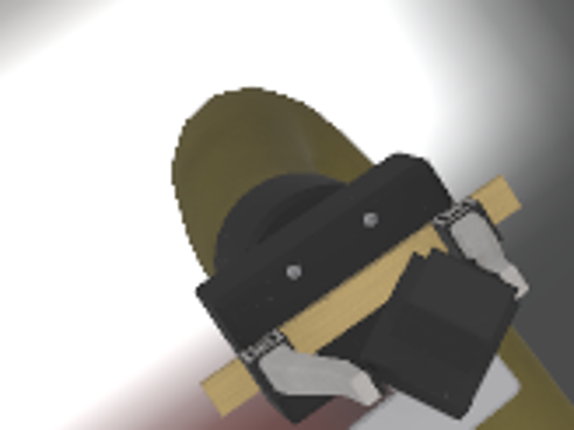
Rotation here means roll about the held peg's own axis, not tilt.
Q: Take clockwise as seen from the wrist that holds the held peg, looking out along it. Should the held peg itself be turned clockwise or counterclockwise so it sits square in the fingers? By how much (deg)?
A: counterclockwise, 27.9°
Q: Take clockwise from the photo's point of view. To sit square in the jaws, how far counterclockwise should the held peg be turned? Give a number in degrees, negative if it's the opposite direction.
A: -27.9
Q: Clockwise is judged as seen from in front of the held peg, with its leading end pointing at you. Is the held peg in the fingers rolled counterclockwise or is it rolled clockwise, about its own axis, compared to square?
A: counterclockwise
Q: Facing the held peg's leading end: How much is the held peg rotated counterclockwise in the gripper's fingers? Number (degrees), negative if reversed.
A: +27.9
